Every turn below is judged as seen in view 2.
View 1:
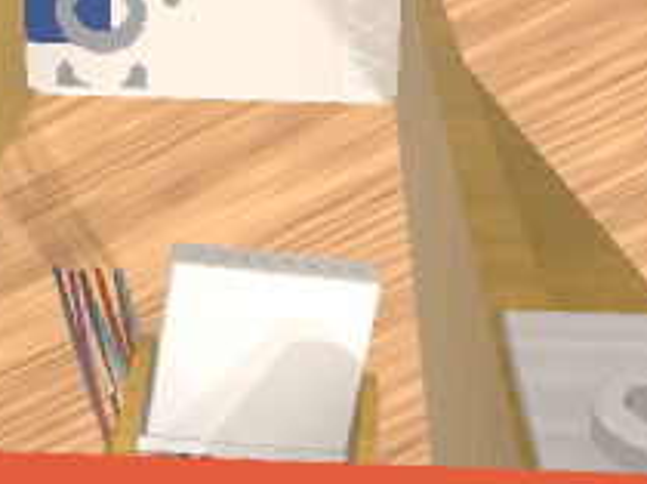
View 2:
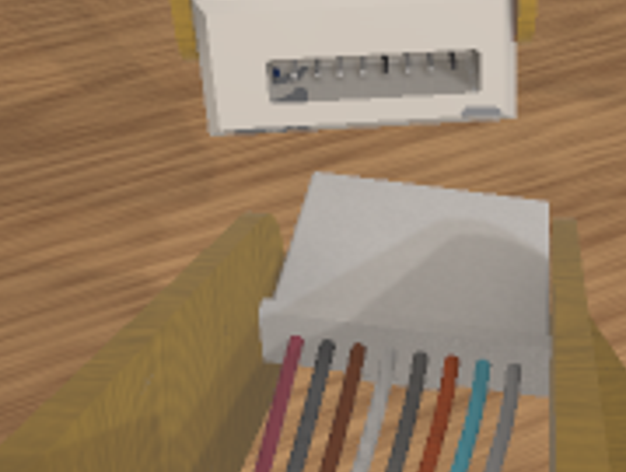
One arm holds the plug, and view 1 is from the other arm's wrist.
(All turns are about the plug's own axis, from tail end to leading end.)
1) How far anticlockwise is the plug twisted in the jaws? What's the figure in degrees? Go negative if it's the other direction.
-7
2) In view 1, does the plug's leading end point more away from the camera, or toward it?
toward
